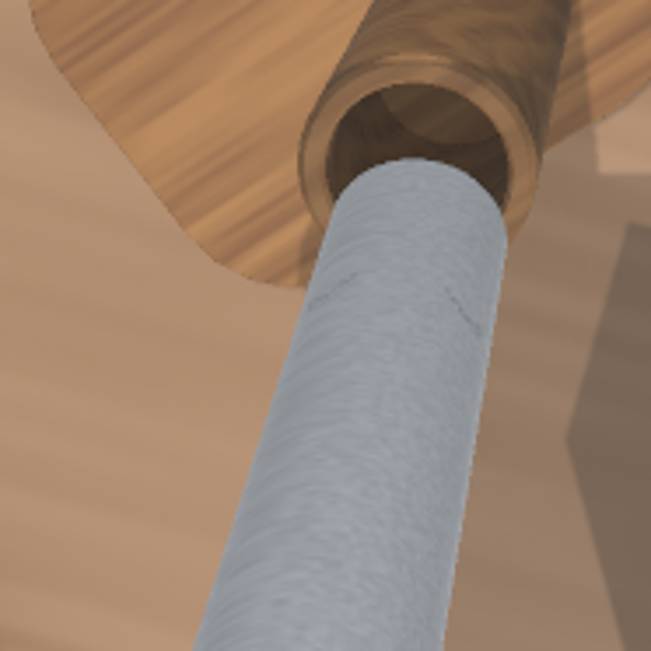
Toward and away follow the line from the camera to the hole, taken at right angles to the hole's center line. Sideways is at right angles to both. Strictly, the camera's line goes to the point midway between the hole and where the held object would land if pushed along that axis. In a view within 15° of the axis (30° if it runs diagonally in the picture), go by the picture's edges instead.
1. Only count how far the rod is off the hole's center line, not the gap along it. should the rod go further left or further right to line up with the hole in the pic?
further left
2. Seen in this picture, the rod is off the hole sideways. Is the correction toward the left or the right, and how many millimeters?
Toward the left, 1 mm
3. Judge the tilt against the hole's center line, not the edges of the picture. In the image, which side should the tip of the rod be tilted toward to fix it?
Right
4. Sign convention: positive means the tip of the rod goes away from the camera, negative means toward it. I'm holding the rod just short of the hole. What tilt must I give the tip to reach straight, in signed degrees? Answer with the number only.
8
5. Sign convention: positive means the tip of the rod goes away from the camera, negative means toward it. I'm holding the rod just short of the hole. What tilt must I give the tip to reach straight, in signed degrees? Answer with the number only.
8
